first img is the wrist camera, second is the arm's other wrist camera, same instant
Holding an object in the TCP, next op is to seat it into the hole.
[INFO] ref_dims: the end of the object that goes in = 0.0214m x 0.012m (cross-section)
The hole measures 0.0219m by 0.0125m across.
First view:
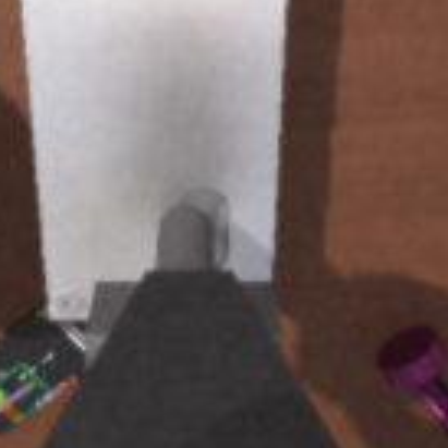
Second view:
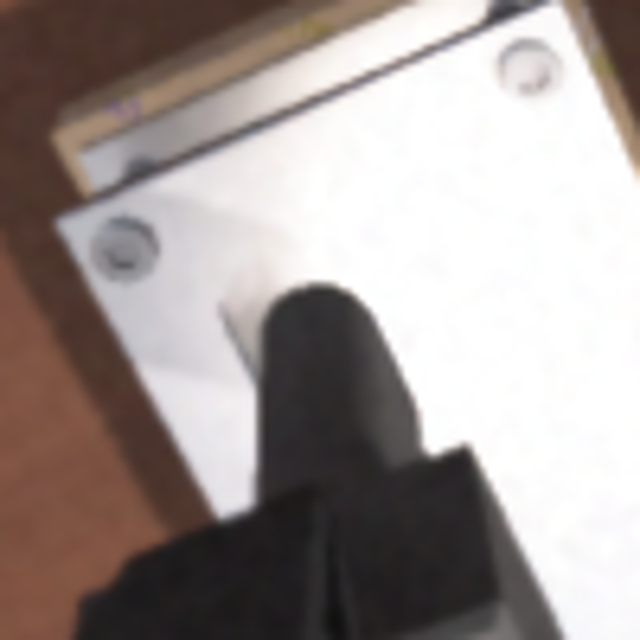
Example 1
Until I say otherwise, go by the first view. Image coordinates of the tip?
(185, 249)

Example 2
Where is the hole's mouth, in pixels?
(203, 231)

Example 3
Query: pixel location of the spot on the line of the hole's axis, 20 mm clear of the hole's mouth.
(205, 267)

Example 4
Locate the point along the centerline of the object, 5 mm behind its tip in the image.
(185, 258)

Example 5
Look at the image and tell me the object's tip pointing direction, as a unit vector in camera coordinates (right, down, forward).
[0.00, -0.51, 0.86]

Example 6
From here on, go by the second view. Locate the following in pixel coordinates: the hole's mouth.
(301, 349)

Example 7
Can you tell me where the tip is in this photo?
(340, 377)

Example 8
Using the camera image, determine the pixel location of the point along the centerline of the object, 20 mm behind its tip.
(347, 479)

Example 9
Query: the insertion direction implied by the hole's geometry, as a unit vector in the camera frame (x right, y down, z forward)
[0.03, -0.38, 0.93]

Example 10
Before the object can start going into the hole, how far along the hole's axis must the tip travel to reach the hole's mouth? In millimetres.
10.4 mm

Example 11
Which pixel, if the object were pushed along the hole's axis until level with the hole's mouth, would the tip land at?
(339, 333)

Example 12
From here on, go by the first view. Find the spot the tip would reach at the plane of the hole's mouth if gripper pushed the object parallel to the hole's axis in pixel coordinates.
(185, 232)

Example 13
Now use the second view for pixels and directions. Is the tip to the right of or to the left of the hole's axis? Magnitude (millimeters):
3.9 mm right

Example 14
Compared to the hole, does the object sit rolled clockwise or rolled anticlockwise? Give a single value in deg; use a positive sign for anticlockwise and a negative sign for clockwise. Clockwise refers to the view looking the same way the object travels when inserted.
0

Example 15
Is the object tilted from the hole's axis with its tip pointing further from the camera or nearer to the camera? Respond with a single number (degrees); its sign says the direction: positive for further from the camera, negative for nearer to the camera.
0

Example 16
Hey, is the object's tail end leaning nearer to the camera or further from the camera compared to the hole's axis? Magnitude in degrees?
0 degrees

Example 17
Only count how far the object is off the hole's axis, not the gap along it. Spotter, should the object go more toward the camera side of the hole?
No

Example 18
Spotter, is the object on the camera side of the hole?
Yes

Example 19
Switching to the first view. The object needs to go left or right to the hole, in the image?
Right

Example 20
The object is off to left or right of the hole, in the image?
Left
